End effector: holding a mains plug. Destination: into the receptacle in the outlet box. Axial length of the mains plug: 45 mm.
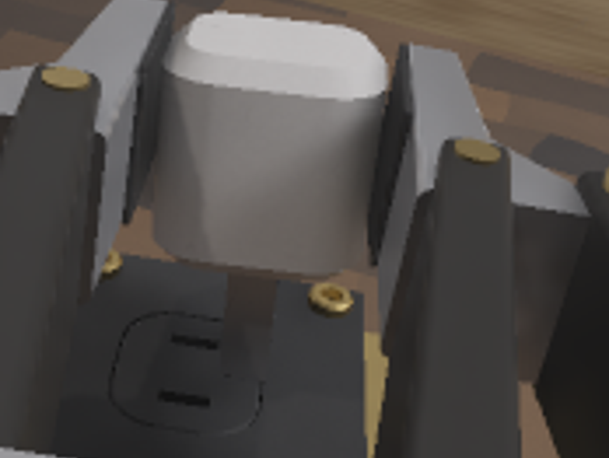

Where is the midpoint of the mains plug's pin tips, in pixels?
[246, 350]
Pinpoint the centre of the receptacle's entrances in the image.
[189, 369]
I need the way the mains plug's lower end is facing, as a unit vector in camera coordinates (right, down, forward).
[-0.11, 0.91, 0.40]
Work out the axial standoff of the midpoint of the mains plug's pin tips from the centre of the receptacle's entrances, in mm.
3.5 mm
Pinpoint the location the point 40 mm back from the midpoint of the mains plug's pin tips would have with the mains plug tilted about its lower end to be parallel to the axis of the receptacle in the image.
[294, 89]
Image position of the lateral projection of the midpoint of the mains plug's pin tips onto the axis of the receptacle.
[192, 349]
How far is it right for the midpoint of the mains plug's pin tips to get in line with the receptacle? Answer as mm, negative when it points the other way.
-7.3
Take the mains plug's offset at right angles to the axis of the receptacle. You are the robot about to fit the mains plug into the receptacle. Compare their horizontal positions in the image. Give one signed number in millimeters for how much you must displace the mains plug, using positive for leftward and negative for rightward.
+7.3 mm
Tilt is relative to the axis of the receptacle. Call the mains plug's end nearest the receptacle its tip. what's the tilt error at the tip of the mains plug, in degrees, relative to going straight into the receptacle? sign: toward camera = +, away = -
+3°
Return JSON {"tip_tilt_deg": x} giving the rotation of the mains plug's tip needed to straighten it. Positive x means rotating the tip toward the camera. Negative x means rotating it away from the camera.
{"tip_tilt_deg": -3}
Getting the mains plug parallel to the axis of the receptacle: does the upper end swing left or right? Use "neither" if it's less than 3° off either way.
right
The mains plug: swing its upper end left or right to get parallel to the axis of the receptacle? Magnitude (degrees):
right, 4°
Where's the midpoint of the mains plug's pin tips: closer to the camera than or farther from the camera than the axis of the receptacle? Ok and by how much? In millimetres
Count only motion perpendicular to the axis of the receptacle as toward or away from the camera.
farther, 1.6 mm
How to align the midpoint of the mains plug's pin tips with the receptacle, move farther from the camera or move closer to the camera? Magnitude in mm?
closer, 1.6 mm
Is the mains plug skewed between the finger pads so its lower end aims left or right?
right
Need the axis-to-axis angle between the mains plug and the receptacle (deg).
5°
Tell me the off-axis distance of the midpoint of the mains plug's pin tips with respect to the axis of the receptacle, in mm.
7.5 mm
